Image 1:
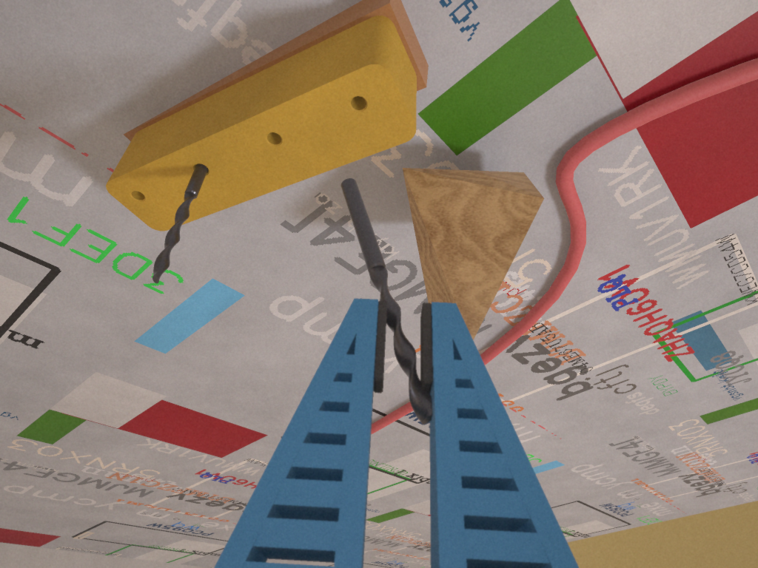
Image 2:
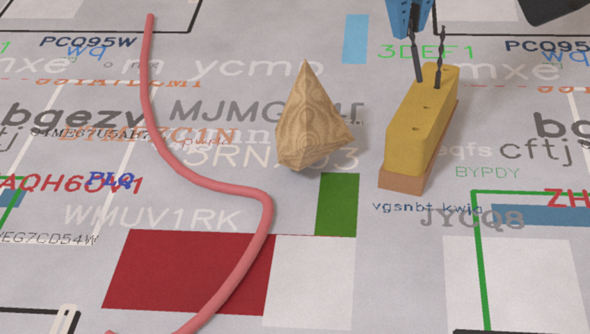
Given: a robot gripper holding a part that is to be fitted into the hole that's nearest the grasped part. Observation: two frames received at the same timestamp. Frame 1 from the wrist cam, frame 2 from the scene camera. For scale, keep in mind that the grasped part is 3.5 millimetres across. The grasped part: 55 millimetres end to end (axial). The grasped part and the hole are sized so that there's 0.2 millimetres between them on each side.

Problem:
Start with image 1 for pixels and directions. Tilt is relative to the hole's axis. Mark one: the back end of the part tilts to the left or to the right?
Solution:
right
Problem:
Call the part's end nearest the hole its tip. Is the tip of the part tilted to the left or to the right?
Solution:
The tip is tilted to the left.
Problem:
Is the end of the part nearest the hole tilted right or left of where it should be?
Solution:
left
